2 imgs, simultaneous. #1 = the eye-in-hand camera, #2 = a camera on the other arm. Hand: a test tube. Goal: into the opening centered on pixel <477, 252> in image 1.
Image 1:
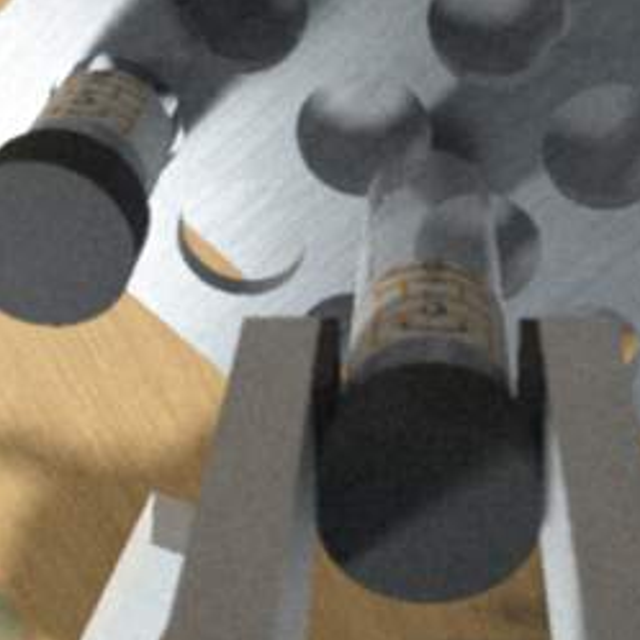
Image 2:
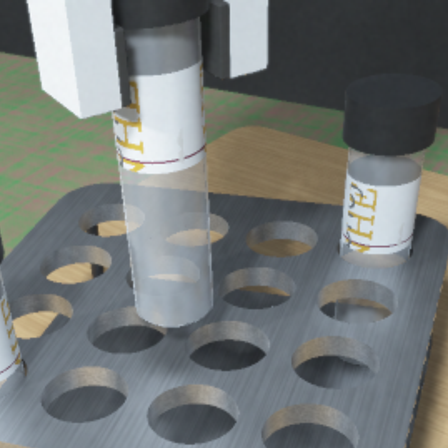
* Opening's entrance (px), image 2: (227, 344)
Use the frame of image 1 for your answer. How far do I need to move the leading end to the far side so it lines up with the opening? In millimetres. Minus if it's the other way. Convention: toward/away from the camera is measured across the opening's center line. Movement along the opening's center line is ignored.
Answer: 13.1
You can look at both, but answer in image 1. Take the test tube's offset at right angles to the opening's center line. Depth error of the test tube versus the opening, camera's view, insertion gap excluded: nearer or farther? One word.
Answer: nearer
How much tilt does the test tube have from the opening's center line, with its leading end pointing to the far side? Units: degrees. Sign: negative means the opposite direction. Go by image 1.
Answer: 1
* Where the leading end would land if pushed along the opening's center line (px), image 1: (428, 186)
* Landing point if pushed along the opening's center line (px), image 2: (176, 332)
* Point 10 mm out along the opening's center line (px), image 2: (226, 313)
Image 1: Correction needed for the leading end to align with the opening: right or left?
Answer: Right
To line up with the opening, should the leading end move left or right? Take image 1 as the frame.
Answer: Right
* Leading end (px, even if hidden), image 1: (428, 206)
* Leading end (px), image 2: (174, 307)
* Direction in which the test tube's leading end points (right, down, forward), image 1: [0.00, -0.50, 0.87]
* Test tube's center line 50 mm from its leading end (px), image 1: (428, 357)
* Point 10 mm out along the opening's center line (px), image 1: (479, 278)
